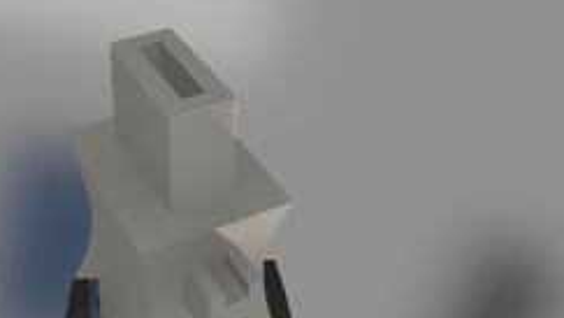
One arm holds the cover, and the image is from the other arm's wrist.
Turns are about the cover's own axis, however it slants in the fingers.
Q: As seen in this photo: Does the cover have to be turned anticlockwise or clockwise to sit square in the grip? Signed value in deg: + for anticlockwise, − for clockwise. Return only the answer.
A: -19
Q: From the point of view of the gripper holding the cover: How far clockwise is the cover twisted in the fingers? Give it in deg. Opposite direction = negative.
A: 19
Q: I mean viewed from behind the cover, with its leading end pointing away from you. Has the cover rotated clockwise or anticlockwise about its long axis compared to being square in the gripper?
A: Clockwise
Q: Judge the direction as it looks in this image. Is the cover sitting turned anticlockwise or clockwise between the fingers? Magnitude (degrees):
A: 19° anticlockwise
